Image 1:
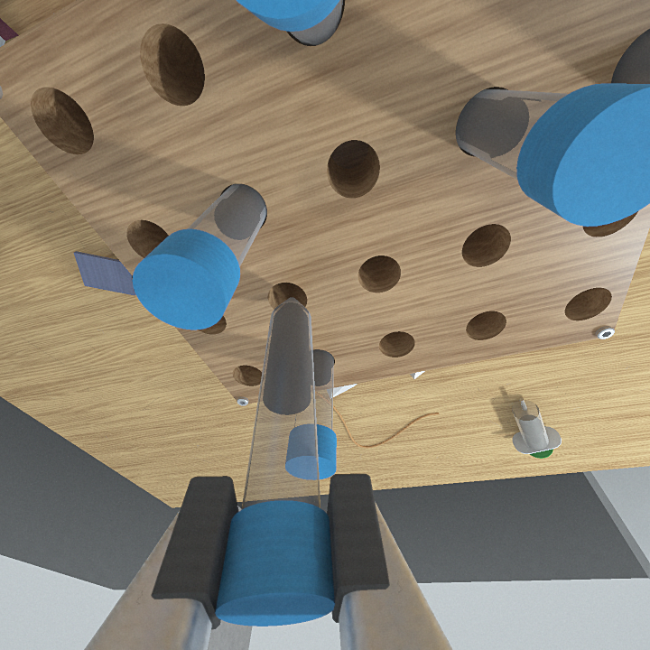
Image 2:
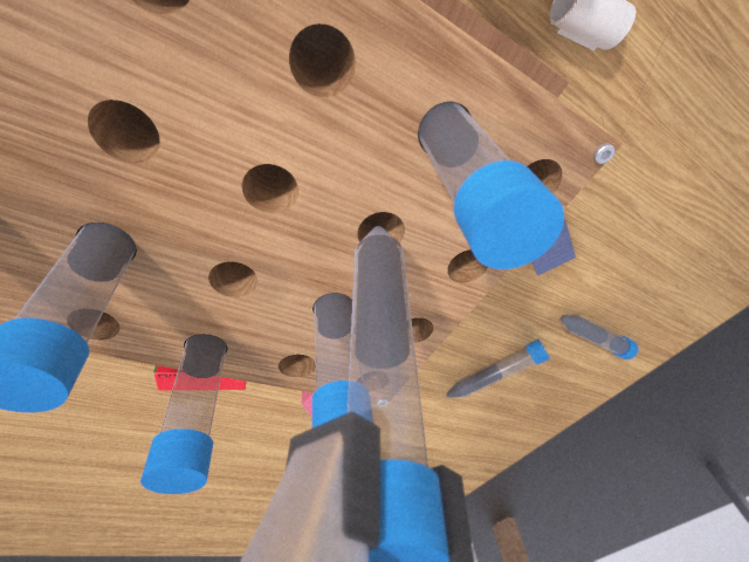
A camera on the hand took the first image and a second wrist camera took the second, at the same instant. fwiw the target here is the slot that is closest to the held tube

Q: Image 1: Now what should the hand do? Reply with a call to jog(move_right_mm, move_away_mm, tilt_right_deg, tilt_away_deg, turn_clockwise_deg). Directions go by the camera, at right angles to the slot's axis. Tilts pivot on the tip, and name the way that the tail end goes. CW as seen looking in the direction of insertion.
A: jog(-2.1, 0.3, -4, 6, 0)
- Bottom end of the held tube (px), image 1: [291, 301]
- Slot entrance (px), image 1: [287, 299]
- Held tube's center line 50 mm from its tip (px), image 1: [287, 382]
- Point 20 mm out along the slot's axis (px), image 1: [281, 327]
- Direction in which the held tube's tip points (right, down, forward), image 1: [-0.06, -0.57, 0.82]
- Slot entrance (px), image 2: [381, 232]
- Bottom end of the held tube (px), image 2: [378, 231]
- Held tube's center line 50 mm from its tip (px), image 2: [381, 332]
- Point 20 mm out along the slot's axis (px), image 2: [390, 266]
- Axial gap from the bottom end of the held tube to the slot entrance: 1 mm
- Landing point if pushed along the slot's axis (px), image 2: [377, 229]
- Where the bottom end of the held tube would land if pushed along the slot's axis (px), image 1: [292, 299]
